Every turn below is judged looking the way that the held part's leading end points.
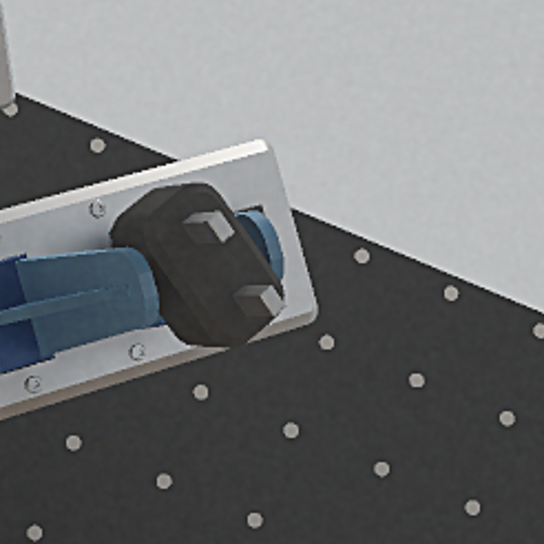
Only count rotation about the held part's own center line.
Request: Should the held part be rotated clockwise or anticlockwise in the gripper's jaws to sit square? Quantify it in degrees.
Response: Anticlockwise, 22 degrees
